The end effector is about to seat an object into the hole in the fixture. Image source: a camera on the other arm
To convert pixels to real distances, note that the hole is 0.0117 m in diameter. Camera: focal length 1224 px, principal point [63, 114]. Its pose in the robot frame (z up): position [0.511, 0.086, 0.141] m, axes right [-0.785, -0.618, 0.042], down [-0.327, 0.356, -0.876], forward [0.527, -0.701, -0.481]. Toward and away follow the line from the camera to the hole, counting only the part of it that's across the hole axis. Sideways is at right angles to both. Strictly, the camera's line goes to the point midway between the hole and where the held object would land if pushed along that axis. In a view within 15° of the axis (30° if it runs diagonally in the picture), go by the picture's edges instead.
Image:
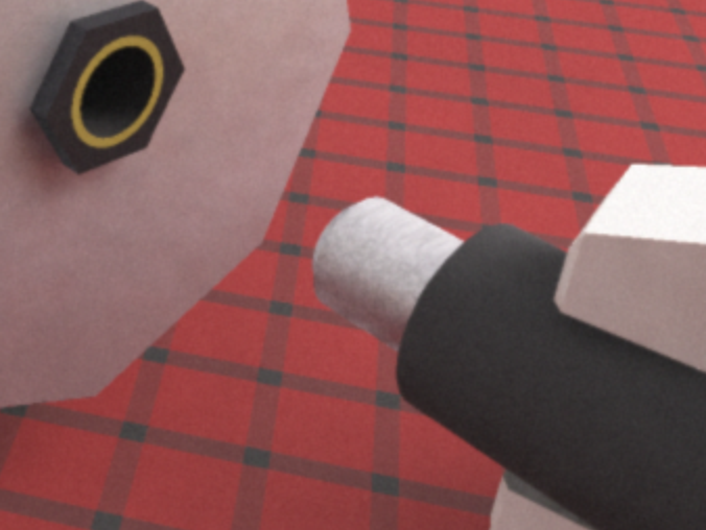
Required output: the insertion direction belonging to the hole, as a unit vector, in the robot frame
[0.98, -0.22, 0.00]
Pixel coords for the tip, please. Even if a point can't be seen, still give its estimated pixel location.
[341, 244]
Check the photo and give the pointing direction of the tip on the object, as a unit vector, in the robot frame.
[0.97, -0.25, -0.04]
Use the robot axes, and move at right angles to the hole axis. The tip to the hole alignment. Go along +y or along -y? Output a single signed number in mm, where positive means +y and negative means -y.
-3.1
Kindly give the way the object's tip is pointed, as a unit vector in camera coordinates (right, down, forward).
[-0.60, -0.37, 0.71]
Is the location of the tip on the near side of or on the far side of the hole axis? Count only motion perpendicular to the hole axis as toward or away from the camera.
Near side
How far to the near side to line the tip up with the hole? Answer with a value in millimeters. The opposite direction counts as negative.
-2.5
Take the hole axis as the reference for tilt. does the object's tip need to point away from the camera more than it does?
no
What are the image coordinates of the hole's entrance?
[118, 92]
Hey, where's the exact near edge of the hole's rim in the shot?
[89, 75]
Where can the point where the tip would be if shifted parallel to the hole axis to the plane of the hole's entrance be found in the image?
[97, 98]
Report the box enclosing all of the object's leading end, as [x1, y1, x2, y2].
[312, 206, 370, 282]
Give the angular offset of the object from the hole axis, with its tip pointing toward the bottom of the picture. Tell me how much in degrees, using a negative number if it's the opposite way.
0
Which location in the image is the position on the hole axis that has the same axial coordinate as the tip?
[362, 234]
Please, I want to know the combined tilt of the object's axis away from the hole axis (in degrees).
3
